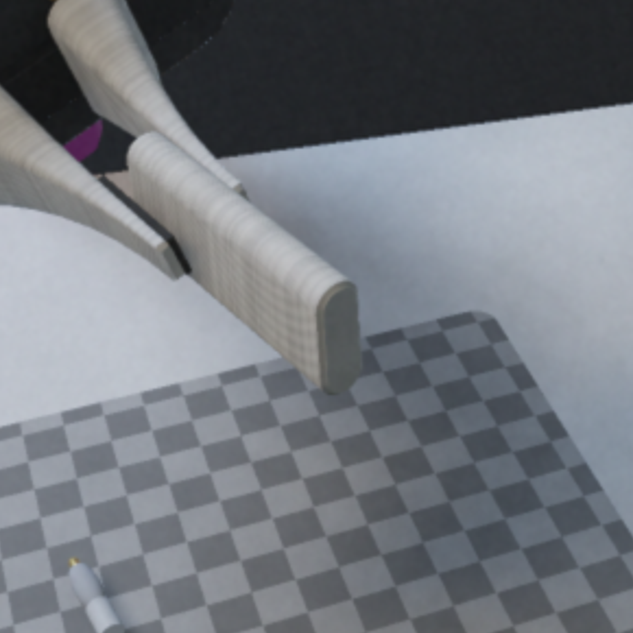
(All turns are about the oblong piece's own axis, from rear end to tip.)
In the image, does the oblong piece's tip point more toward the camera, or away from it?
Toward

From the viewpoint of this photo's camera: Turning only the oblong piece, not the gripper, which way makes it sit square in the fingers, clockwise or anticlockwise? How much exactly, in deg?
Anticlockwise, 17°

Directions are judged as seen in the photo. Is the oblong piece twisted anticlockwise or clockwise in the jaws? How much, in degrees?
Clockwise, 17°
